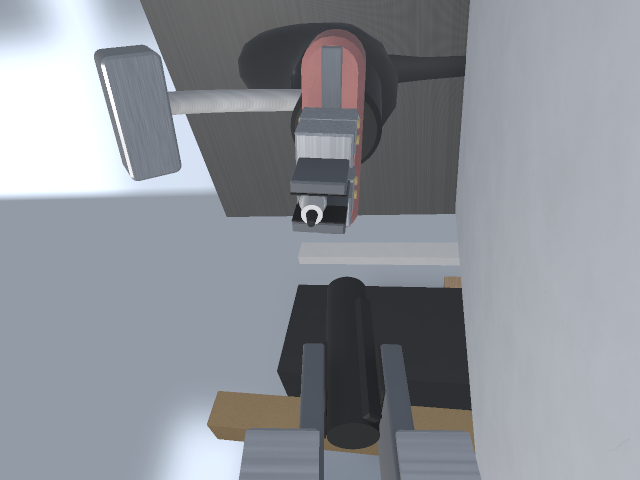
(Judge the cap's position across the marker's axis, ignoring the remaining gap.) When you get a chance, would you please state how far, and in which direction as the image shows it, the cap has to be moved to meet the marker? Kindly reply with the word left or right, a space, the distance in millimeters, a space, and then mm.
left 12.5 mm

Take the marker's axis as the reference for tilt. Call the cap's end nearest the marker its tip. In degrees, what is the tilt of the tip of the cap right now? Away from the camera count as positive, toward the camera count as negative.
-12°

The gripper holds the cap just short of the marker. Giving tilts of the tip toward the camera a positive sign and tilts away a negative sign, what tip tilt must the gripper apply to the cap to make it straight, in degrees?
-12°

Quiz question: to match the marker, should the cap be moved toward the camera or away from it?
Toward it
